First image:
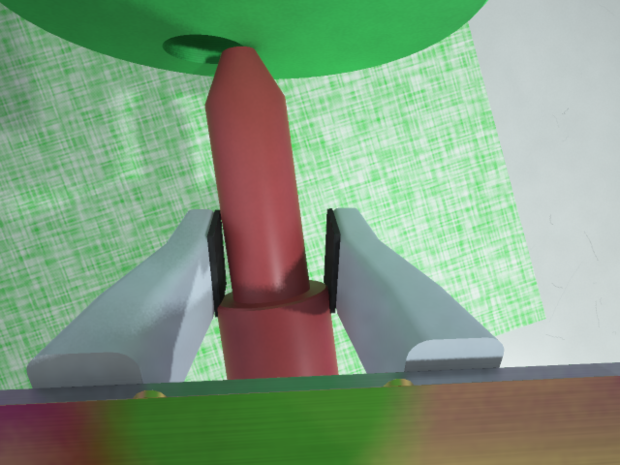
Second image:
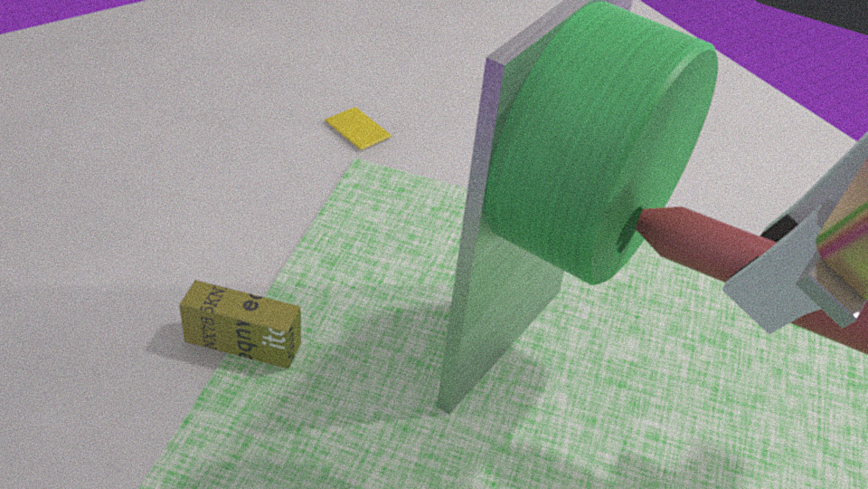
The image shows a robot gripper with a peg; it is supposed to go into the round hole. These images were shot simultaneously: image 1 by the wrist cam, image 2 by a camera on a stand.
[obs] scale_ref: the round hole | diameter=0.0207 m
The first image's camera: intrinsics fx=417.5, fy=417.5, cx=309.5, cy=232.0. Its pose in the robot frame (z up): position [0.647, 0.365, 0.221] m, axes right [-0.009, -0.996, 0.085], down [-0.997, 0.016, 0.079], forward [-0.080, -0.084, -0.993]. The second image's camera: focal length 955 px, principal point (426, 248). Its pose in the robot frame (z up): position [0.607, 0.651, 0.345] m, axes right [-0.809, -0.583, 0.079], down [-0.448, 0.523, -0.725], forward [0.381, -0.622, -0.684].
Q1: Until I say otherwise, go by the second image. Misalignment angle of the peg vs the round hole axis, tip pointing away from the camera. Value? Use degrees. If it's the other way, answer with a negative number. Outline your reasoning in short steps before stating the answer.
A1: If it were straight, the peg would be seen about 78° from end-on
It's seen about 83° from end-on
Its tail end leans 83 - 78 = 5° further from the camera, so its tip points nearer to the camera
=> -5

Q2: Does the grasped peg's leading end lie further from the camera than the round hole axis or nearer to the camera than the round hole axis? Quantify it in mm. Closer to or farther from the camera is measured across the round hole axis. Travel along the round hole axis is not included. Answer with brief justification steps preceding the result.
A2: The second image: tip at (640, 219), round hole at (628, 231)
The first image: tip at (238, 52), round hole at (205, 50)
Let g be the gap along the axis, d the offset away from the second image's camera, and s the offset downward in the second image
s ≈ -5.9 mm
In the second image it looks 1.9 mm out along the axis: 0.98 g + 0.21 d = 1.9
In the first image it looks 8.1 mm across the axis (right is positive): 0.85 d - 0.53 s = 8.1
Solving: g = 0.7 mm, d = 5.9 mm
=> further, 5.9 mm

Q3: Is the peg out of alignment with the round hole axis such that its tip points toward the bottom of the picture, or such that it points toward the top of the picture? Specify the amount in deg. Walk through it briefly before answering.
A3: Tip at (640, 219)
30 mm back along its center line: (716, 249)
If it were straight, that would be at (713, 255)
The difference has a component of 6.4 px toward the top of the picture
At about 2.74 px/mm, that's 6.4 / 2.74 = 2.3 mm
Its tail end leans asin(2.3 / 30) = 4° that way, so its tip points toward the bottom of the picture
=> down, 4°

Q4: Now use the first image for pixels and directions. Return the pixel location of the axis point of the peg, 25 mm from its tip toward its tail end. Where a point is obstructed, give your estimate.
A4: (252, 152)

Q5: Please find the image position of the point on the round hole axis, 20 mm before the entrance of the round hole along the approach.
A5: (208, 131)

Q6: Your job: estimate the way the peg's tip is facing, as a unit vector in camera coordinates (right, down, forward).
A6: [-0.13, -0.99, -0.09]

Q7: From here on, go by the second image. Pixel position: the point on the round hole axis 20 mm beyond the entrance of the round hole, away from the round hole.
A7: (676, 255)

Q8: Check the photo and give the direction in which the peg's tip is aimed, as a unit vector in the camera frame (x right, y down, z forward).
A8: [-0.87, -0.38, 0.30]

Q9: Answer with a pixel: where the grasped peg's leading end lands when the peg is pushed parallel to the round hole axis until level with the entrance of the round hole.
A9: (638, 218)

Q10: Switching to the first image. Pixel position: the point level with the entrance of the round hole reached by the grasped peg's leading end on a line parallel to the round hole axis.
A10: (238, 50)

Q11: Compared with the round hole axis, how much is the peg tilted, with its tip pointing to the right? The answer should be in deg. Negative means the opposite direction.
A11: -7
